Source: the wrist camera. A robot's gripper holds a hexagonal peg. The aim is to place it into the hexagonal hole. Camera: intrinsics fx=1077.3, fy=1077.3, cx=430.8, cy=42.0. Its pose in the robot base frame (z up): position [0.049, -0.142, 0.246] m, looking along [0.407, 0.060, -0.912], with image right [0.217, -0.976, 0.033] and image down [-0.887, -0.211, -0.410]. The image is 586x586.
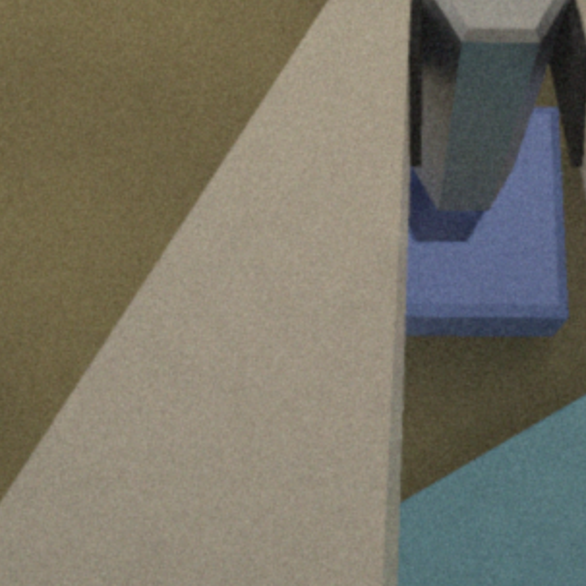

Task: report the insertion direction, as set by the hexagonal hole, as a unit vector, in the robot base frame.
[0.00, 0.00, -1.00]
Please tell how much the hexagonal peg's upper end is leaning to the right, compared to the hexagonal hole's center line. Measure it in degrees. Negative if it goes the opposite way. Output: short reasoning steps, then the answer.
Leading end at [462, 170]
50 mm back along its center line: [490, 27]
If it were straight, that would be at [490, 27]
The difference has a component of 0.0 px to the right
At about 9.5 px/mm, that's 0.0 / 9.5 = 0.0 mm
Its upper end leans asin(0.0 / 50) = 0° that way
So: 0
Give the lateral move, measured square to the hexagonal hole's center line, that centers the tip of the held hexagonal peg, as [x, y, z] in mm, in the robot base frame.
[3.4, 2.6, 0.0]
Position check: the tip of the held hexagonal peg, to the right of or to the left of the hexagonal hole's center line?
Right
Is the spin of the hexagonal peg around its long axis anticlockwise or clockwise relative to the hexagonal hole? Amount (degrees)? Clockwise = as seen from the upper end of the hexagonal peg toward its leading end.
0 deg
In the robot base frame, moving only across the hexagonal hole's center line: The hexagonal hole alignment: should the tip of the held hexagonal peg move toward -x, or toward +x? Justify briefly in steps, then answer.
Move to the right ≈ -2.4 mm, along [0.05, -1.00, 0.00]
Move away from the viewer ≈ 3.5 mm, along [1.00, 0.05, 0.00]
x: -2.4 × 0.05 + 3.5 × 1.0 = 3.4 mm
So: +x
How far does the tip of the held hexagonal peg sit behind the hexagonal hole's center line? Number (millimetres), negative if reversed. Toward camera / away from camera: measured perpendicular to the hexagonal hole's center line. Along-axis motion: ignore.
-3.5
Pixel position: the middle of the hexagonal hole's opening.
[442, 198]
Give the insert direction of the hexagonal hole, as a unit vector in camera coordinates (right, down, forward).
[-0.03, 0.41, 0.91]
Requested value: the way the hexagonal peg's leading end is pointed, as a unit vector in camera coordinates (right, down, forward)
[-0.03, 0.41, 0.91]
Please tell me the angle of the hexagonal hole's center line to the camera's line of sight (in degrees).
16 deg
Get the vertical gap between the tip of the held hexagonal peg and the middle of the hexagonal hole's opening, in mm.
28.7 mm
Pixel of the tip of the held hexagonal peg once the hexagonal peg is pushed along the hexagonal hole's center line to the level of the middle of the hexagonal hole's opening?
[452, 220]
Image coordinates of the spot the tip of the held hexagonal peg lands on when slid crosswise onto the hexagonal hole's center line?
[450, 145]
